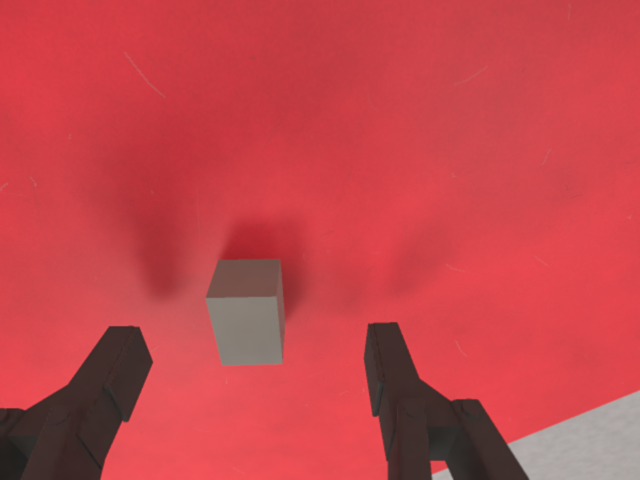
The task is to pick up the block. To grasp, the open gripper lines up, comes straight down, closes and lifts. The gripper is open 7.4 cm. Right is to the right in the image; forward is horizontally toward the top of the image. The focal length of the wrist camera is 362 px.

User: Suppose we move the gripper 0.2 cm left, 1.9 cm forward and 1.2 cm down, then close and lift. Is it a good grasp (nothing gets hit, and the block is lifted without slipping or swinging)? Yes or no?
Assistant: Yes

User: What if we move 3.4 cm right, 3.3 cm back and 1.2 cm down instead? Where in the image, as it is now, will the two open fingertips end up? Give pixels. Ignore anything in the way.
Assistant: [260, 371] and [434, 368]

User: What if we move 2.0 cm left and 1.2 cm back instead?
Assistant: [99, 367] and [308, 363]

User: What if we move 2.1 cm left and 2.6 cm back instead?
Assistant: [108, 390] and [305, 387]

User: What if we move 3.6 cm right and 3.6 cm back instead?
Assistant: [262, 401] and [447, 398]

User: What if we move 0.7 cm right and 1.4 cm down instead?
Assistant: [180, 312] and [379, 310]

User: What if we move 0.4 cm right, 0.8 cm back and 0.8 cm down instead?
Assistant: [172, 341] and [372, 338]
